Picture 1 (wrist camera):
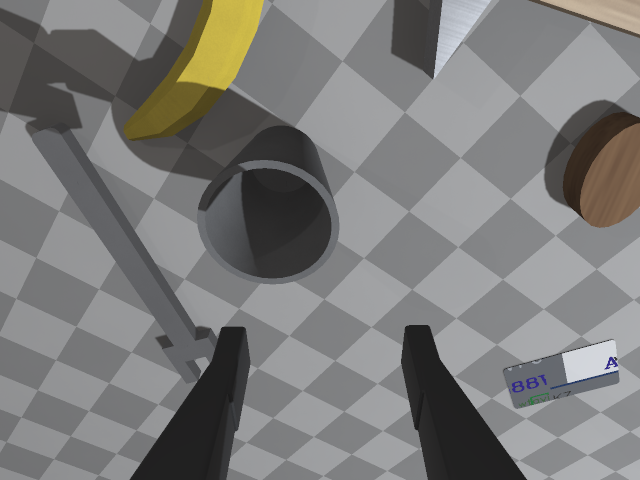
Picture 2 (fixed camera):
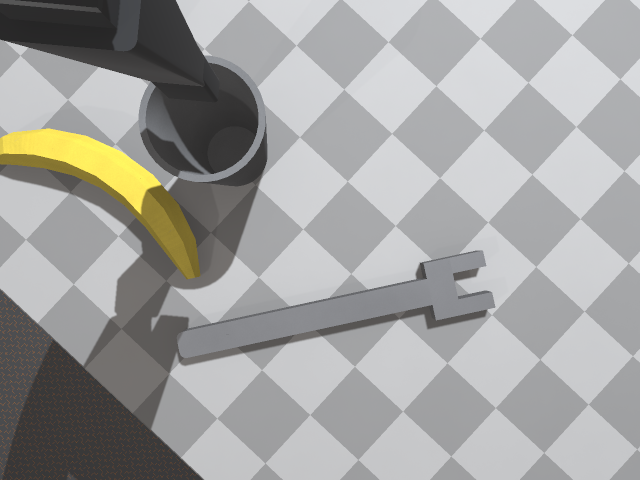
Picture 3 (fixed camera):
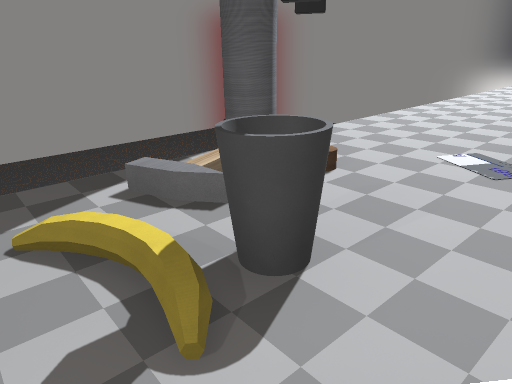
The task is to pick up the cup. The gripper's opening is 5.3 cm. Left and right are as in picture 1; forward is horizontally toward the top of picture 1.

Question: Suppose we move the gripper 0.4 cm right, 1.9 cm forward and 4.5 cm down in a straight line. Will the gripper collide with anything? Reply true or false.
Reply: false
